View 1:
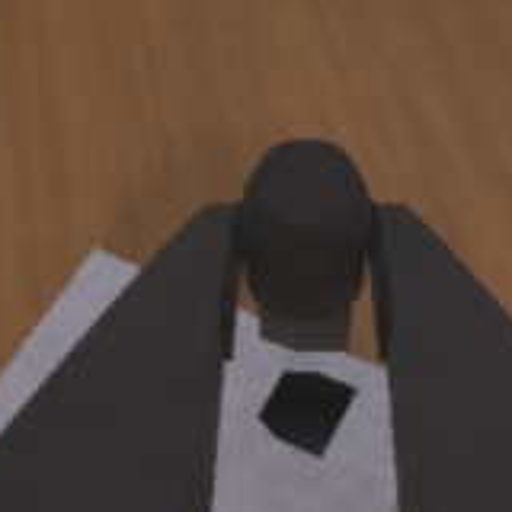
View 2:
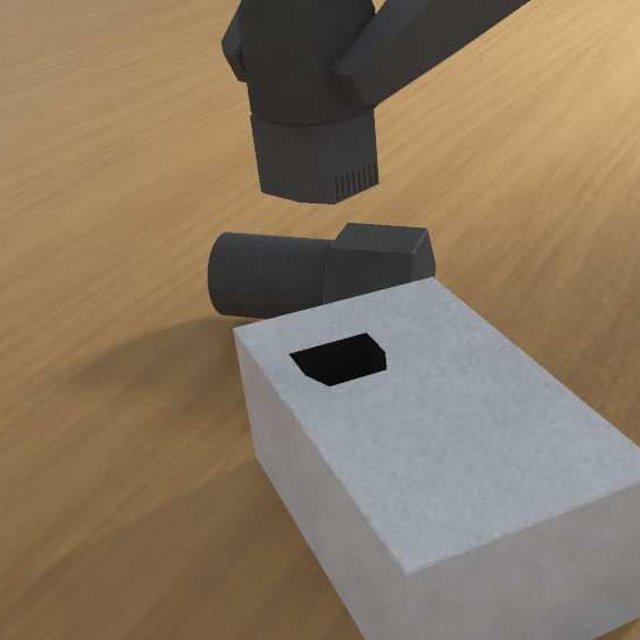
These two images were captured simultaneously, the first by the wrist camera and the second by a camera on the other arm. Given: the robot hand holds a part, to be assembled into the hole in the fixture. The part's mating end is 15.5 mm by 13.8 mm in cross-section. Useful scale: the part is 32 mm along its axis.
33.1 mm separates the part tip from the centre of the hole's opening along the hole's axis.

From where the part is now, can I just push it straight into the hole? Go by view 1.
Not yet. Twist the part 26 degrees clockwise, as seen from its tail end. Then slide it straight in.
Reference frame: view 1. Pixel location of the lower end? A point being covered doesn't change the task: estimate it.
(304, 310)
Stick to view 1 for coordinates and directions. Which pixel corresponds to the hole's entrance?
(305, 408)
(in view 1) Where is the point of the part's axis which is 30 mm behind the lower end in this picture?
(306, 191)
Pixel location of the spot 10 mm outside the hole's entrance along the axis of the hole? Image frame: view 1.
(304, 381)
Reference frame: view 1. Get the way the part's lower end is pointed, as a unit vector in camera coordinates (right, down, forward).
[-0.02, 0.64, 0.77]
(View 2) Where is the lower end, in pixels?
(325, 186)
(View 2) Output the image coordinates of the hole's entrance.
(342, 360)
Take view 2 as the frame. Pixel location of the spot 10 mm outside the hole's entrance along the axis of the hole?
(338, 312)
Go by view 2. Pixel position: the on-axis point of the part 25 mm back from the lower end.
(308, 21)
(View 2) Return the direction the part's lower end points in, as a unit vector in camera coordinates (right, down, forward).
[0.03, 0.83, 0.56]
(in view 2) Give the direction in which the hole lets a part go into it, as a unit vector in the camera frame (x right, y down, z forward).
[0.02, 0.82, 0.57]
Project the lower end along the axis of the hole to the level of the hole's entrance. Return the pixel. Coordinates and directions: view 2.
(343, 360)
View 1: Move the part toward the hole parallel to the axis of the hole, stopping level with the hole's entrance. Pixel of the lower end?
(304, 408)
